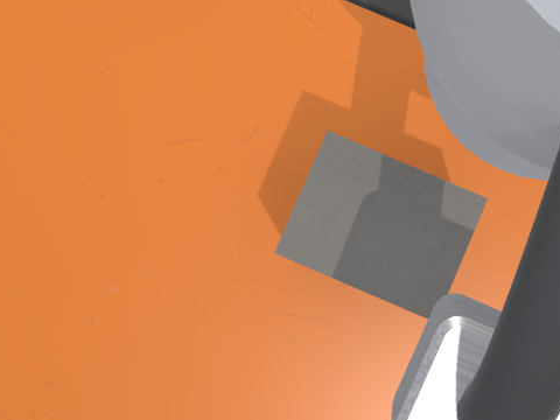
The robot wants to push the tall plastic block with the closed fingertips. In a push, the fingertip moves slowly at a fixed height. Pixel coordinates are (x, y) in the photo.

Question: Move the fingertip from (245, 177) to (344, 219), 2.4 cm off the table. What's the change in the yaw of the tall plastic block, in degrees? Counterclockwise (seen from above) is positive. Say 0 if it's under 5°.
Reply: 0
